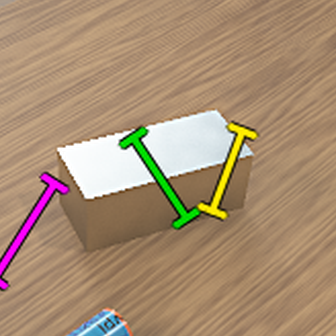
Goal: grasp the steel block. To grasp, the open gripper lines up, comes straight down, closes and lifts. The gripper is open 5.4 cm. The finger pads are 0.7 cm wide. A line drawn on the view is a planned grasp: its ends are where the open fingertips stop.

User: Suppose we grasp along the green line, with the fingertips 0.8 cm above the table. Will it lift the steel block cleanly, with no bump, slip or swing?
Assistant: Yes.
